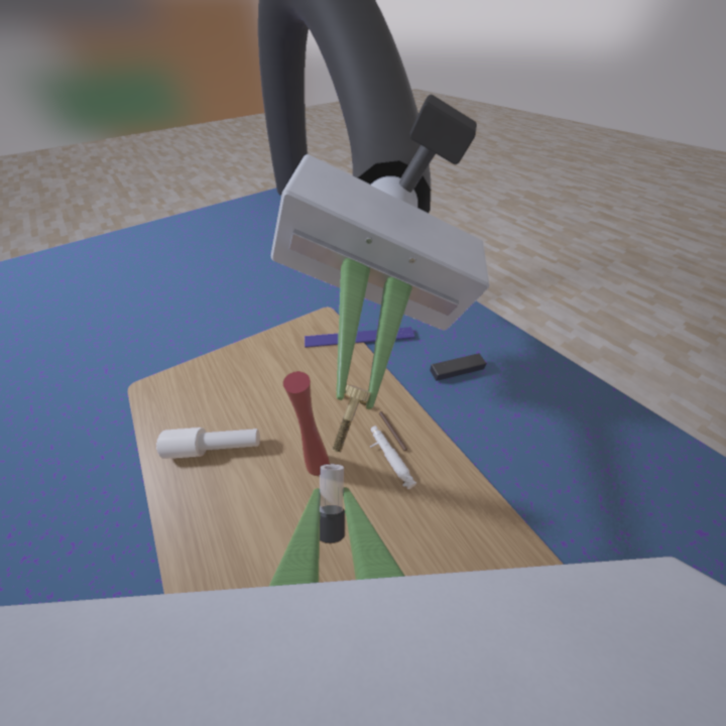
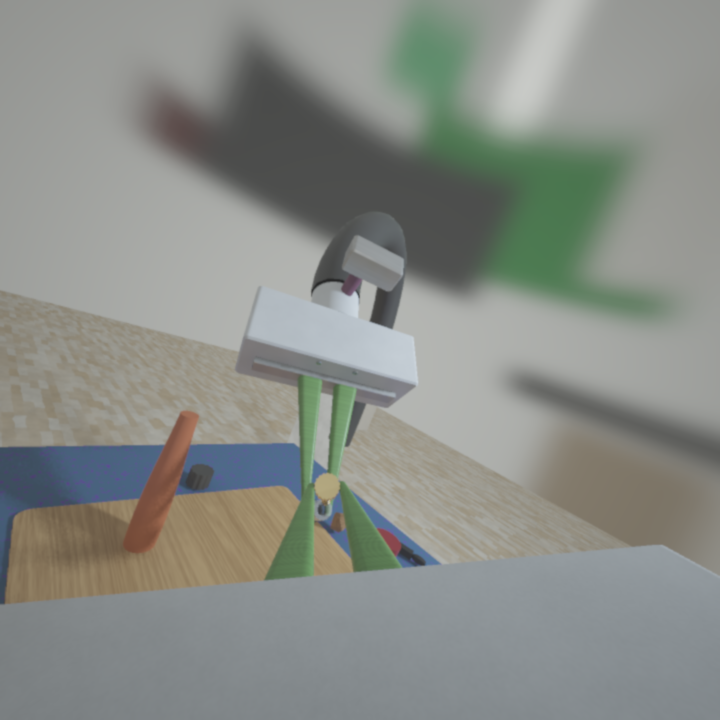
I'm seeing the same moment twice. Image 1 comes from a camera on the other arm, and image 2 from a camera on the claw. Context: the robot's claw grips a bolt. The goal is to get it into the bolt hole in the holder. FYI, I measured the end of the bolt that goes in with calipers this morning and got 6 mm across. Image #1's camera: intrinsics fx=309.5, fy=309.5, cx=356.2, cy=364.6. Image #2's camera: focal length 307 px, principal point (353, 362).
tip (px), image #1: (336, 450)
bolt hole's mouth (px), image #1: (332, 467)
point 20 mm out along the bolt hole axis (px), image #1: (332, 432)
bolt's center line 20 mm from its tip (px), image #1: (348, 417)
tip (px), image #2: (325, 500)
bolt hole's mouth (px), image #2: (323, 509)
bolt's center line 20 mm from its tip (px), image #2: (326, 493)
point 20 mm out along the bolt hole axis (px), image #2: (333, 508)
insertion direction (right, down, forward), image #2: [-0.40, 0.43, 0.81]
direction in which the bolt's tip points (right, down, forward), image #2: [-0.09, 0.59, 0.80]
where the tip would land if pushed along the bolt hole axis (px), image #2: (320, 501)
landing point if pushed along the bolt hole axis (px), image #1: (336, 469)
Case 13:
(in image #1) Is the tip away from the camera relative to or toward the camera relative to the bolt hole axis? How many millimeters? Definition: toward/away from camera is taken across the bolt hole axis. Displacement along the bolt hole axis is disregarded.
4.4 mm toward
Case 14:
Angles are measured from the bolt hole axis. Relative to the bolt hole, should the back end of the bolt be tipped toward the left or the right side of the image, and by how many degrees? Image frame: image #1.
Toward the left side, 18.8 degrees
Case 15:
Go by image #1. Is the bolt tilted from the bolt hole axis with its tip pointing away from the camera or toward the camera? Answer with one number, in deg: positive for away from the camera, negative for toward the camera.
6.6
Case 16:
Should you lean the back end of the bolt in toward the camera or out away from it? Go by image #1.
away
